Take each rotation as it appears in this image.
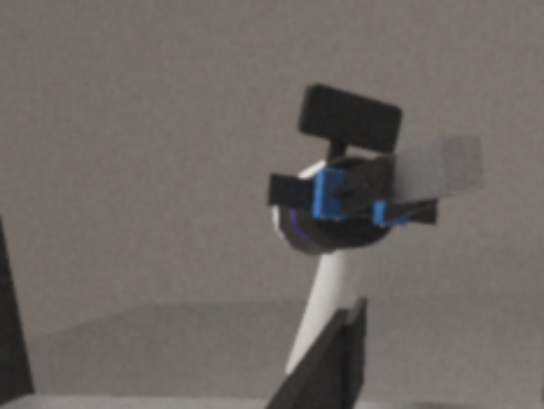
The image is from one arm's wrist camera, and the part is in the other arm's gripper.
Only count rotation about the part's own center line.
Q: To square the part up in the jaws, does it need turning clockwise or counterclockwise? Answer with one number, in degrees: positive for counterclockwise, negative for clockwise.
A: -11
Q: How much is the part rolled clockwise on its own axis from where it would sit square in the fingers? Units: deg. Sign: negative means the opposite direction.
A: -11
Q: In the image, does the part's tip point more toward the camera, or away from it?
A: toward
